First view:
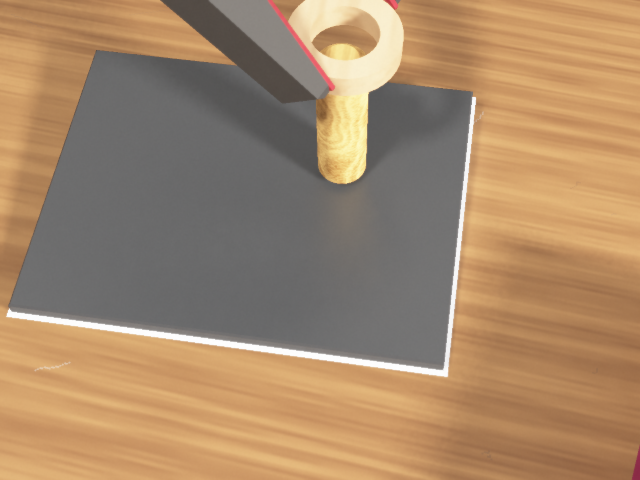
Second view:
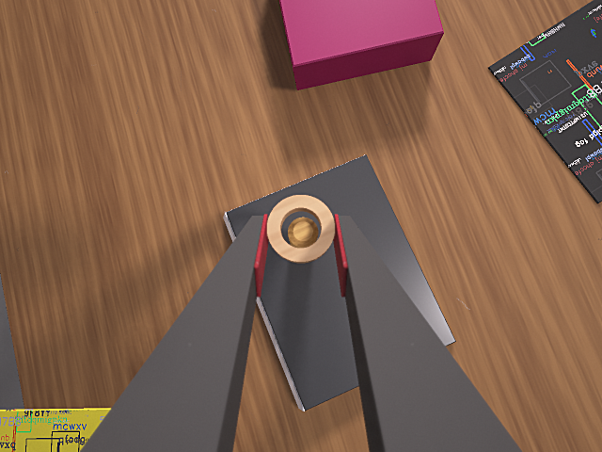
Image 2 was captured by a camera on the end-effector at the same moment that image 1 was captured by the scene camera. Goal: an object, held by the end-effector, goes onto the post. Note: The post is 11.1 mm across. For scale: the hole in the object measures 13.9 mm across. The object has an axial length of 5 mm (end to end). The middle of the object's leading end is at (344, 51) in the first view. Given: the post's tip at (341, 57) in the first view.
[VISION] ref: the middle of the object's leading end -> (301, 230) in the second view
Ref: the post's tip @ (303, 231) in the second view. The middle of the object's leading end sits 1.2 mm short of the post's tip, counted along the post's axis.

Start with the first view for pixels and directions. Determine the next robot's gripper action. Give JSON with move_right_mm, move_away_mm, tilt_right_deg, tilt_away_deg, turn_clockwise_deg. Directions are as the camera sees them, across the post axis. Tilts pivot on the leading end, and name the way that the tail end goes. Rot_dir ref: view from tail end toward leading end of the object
{"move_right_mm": -0.5, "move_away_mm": -0.6, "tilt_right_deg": -1, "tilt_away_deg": 0, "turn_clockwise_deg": 0}
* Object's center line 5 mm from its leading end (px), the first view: (344, 34)
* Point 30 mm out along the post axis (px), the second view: (303, 214)
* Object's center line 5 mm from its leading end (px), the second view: (300, 227)
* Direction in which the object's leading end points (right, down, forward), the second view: [0.01, 0.19, 0.98]
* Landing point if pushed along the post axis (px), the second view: (301, 231)
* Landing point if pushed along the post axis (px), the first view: (344, 55)

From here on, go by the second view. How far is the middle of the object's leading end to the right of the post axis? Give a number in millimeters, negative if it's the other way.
-0.7

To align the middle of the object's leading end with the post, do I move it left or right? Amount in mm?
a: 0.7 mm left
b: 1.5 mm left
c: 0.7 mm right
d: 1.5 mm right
c
